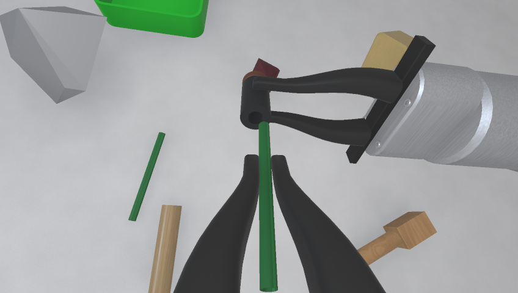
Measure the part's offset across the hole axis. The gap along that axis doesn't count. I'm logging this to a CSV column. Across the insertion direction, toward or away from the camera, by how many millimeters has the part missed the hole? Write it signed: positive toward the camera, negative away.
3
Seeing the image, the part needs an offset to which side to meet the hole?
The left
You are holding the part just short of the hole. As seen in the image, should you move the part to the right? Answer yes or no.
No
